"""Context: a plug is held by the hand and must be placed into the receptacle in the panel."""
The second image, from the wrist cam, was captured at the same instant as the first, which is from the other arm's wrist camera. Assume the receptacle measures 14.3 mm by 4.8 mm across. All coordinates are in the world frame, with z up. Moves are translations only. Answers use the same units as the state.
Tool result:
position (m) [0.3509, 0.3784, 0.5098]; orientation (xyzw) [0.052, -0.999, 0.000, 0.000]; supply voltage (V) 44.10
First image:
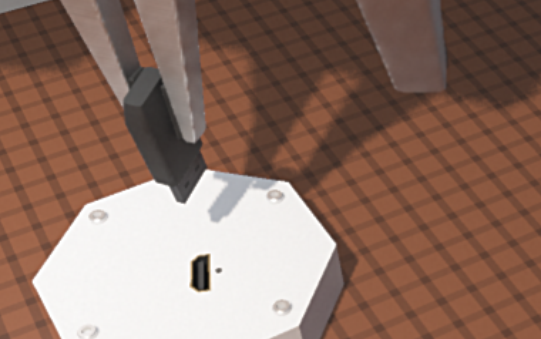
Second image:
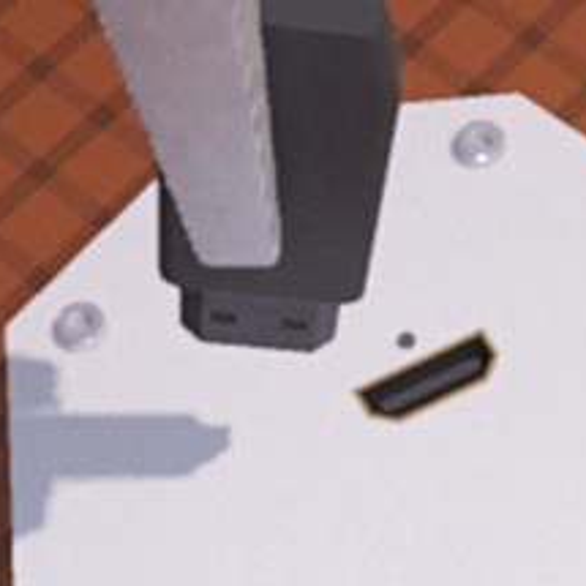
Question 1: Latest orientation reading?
[0.052, -0.999, 0.000, 0.000]
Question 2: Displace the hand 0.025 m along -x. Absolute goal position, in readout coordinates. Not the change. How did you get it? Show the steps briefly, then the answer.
Now at [0.3509, 0.3784, 0.5098]
Move by [-0.0250, 0.0000, 0.0000]
x: 0.3509 - 0.0250 = 0.3259
y: 0.3784 + 0.0000 = 0.3784
z: 0.5098 + 0.0000 = 0.5098
Answer: [0.3259, 0.3784, 0.5098]
